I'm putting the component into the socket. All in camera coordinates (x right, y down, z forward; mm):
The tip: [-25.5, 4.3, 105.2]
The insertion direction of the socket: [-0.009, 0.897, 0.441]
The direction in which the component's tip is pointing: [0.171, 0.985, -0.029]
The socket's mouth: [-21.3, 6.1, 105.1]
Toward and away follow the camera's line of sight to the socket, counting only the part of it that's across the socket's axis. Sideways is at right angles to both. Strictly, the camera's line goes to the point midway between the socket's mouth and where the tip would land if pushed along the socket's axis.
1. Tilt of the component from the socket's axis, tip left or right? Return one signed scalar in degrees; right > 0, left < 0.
3.6
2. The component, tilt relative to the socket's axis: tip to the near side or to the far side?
Near side
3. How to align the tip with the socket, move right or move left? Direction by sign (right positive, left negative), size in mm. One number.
4
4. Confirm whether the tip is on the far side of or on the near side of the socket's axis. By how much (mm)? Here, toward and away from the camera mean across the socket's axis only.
2 mm to the far side
